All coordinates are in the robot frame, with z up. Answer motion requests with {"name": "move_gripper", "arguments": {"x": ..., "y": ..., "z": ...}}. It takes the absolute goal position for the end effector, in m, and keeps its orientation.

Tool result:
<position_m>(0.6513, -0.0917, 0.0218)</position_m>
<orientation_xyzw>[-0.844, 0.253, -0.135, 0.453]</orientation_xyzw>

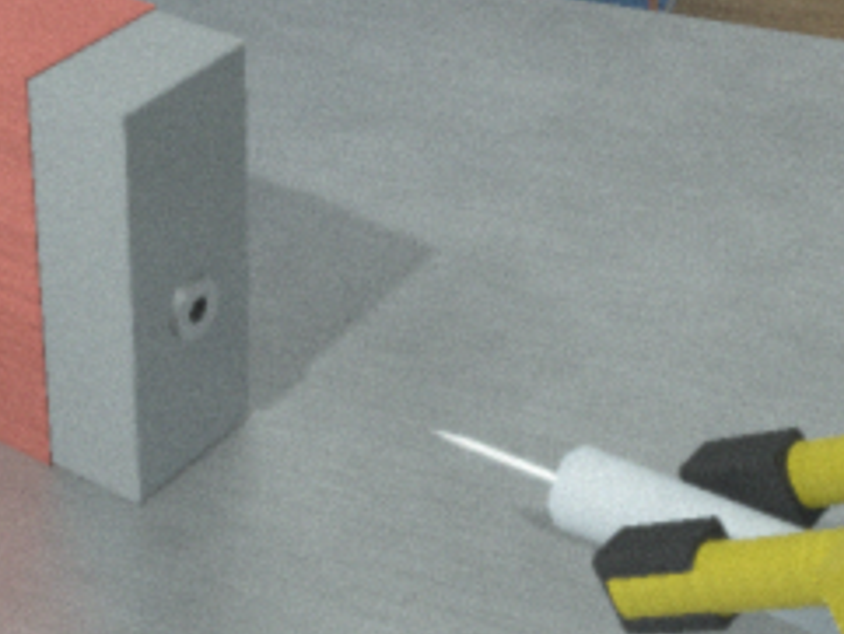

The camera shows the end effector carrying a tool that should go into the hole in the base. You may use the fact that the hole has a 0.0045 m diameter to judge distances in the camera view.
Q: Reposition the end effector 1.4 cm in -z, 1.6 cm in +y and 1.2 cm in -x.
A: {"name": "move_gripper", "arguments": {"x": 0.6393, "y": -0.0757, "z": 0.0078}}
